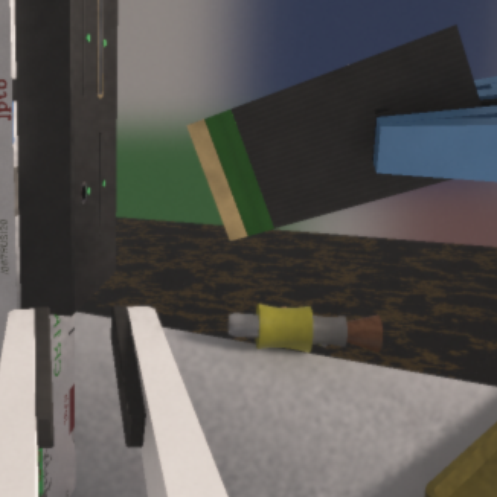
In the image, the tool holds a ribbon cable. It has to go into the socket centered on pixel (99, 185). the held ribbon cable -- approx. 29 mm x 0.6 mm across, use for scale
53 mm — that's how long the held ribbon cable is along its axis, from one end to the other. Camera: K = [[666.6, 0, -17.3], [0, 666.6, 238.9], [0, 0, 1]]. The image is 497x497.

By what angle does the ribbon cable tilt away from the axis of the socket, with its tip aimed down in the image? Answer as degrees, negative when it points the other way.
20

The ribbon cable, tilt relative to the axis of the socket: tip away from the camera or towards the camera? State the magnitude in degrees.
Away, 6°

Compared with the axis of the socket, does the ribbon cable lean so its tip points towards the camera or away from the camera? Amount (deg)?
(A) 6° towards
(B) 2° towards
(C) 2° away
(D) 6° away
D

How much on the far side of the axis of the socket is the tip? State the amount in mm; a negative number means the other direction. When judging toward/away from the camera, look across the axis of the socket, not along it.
-32.5

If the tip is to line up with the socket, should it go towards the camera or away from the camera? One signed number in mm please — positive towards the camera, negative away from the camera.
-32.5

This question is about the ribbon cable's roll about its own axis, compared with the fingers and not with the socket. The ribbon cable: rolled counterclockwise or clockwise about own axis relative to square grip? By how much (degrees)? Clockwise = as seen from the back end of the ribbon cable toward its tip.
Clockwise, 13°

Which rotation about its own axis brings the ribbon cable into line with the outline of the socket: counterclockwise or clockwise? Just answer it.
Clockwise
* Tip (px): [208, 183]
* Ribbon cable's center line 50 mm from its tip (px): [463, 101]

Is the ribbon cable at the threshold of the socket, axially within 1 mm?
No
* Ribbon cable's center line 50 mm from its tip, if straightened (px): [469, 188]
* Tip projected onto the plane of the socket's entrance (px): [68, 181]
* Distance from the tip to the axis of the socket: 32.5 mm
